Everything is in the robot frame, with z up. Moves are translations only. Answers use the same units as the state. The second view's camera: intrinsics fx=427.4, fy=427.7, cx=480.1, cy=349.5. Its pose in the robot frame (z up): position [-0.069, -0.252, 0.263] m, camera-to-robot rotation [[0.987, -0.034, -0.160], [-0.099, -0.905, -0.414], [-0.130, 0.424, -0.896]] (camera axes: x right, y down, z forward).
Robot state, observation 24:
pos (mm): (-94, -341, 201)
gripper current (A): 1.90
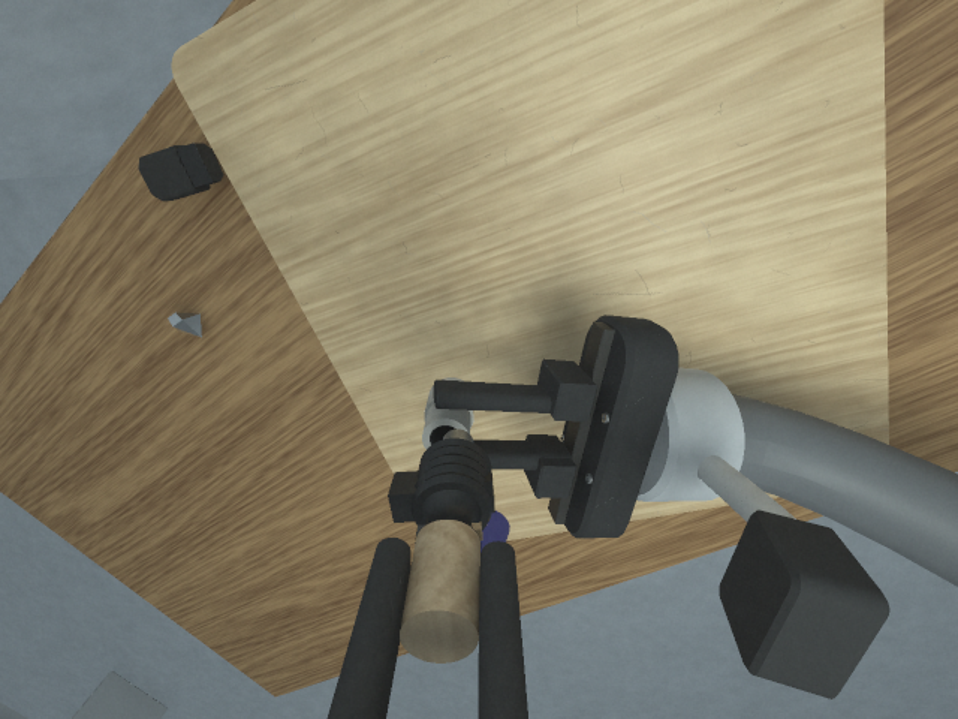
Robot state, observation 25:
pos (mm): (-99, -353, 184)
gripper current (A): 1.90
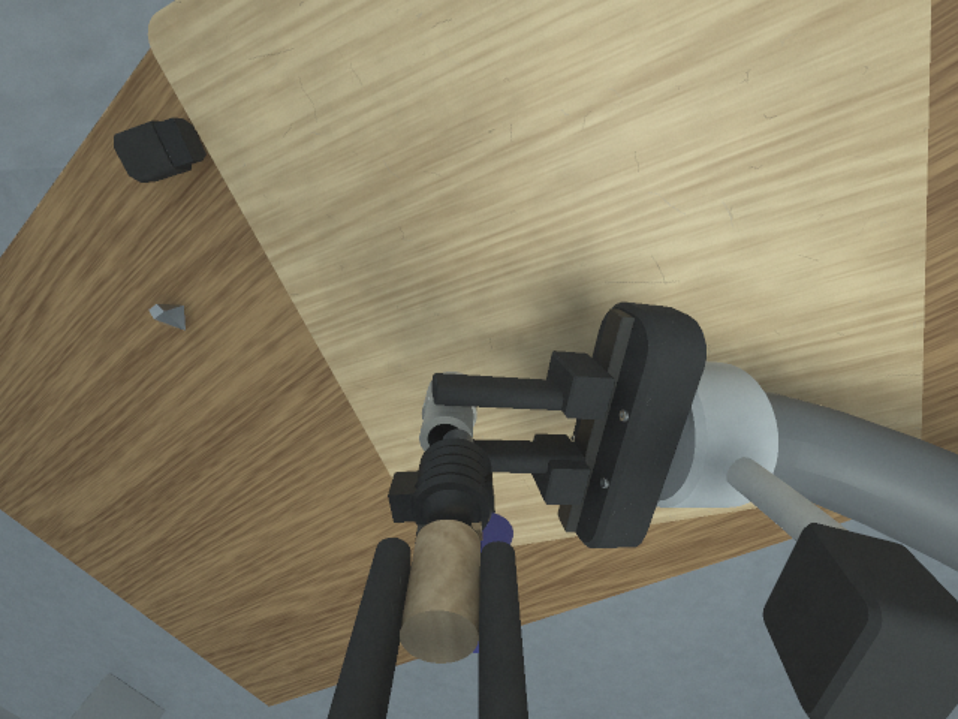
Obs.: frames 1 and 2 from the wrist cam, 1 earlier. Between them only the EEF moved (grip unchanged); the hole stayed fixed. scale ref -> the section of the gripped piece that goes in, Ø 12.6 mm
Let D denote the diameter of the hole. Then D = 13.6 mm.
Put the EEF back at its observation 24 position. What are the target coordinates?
(-94, -341, 201)
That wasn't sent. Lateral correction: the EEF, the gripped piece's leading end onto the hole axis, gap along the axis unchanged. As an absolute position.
(-104, -352, 185)
